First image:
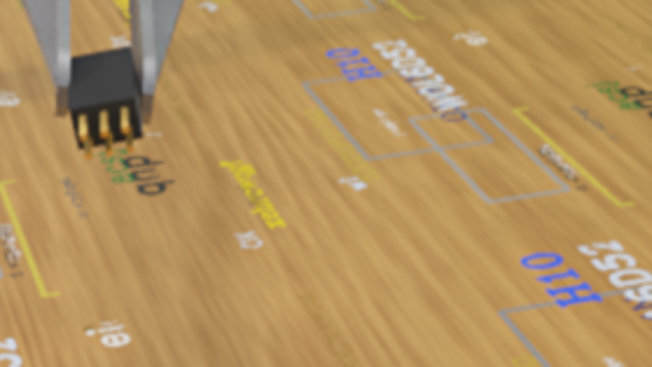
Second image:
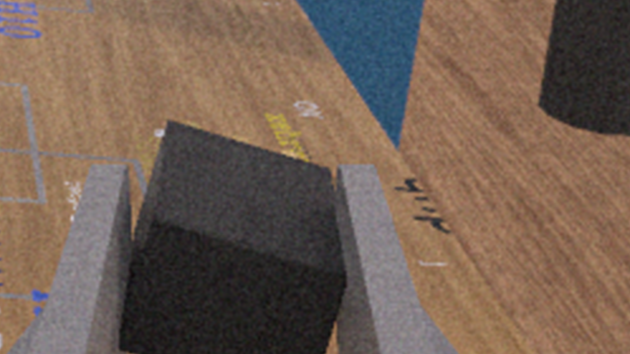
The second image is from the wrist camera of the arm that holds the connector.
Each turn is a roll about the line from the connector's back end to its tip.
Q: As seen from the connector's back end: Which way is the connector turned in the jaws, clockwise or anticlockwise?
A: Clockwise
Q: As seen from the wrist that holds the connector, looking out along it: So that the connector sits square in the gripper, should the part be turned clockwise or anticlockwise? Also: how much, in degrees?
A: Anticlockwise, 17 degrees
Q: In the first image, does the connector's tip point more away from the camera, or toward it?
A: Toward
